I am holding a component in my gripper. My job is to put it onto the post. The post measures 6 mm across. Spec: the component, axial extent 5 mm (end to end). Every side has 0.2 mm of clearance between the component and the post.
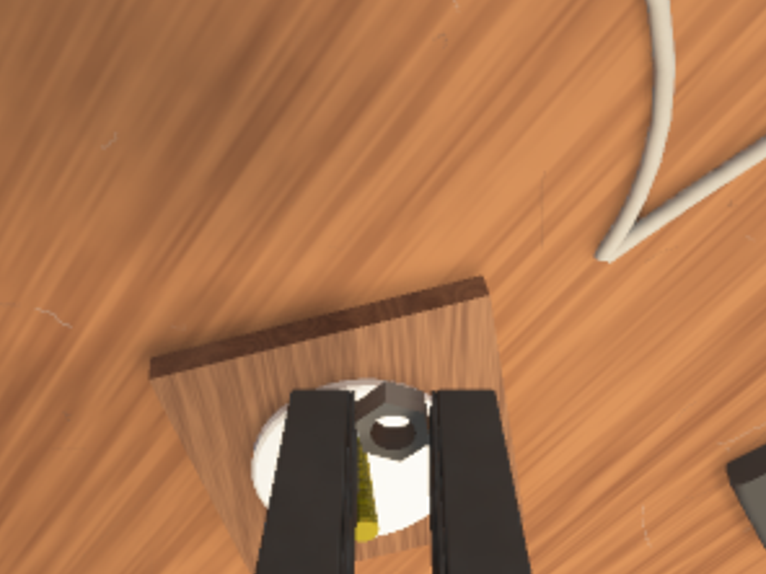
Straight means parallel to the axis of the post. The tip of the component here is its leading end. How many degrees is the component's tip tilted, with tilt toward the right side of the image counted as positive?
8°
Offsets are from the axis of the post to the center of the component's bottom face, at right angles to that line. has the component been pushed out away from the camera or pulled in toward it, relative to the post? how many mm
pulled in toward the camera, 41.7 mm
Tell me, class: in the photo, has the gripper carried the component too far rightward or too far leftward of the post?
It has carried it too far rightward.
